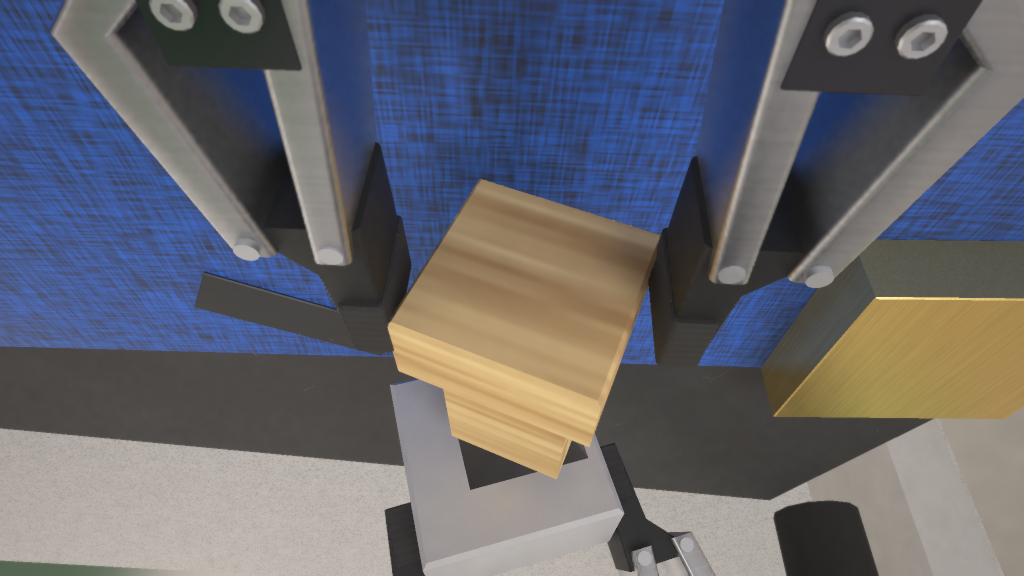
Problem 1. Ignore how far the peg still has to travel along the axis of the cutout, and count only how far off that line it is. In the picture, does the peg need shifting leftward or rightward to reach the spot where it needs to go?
It needs shifting leftward.
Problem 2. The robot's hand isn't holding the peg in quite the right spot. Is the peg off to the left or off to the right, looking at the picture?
It's off to the right.
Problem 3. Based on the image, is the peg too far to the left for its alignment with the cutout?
No
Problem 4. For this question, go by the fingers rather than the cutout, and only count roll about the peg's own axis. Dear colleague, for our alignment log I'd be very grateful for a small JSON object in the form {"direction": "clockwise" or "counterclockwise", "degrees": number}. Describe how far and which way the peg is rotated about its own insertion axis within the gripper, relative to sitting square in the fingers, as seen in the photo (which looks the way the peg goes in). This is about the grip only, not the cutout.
{"direction": "clockwise", "degrees": 19.9}
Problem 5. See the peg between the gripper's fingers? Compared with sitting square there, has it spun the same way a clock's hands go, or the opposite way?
It has spun the same way as a clock's hands, by 19.9°.
